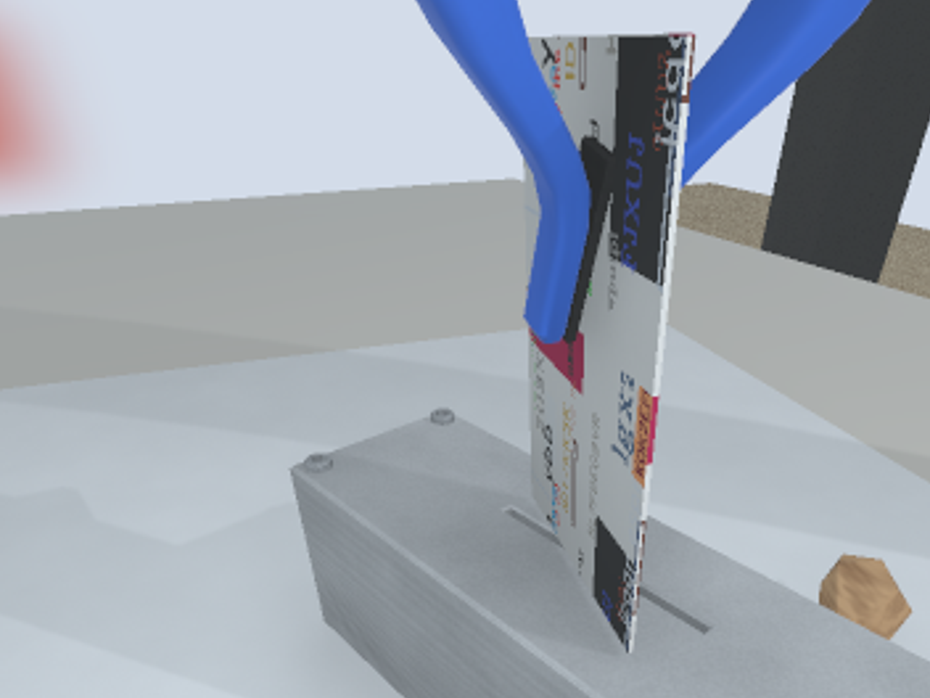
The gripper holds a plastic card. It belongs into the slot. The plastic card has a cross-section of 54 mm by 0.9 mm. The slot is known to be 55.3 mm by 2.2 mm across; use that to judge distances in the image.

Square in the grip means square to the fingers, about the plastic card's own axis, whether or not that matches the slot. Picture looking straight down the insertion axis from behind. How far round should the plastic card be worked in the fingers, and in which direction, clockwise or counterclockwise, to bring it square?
12° counterclockwise
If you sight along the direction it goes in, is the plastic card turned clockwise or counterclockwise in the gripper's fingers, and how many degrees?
Clockwise, 12 degrees
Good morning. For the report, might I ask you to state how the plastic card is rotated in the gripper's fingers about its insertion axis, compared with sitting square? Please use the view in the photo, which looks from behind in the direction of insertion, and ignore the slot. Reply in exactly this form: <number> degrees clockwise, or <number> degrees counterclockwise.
12 degrees clockwise
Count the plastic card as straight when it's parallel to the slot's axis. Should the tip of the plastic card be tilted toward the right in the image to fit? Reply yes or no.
no
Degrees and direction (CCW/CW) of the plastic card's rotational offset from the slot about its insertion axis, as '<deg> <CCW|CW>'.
26 CW
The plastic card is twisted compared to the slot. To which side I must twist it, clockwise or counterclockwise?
Counterclockwise
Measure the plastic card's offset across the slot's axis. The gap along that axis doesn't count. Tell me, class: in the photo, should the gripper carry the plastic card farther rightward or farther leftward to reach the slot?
It should carry it farther rightward.
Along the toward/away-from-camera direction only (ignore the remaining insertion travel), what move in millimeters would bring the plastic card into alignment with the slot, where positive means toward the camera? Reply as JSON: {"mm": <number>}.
{"mm": -3.0}
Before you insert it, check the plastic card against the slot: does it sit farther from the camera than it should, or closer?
Closer
